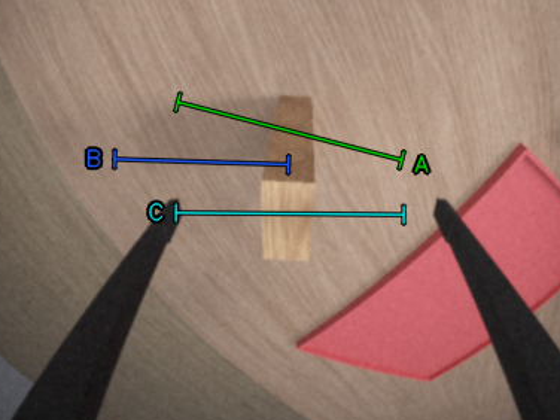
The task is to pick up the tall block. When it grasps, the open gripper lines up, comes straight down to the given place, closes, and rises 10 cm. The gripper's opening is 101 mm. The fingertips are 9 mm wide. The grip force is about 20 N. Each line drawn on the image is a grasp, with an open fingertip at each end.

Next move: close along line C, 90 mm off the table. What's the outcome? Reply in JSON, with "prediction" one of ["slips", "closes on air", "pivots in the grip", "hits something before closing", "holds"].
{"prediction": "holds"}
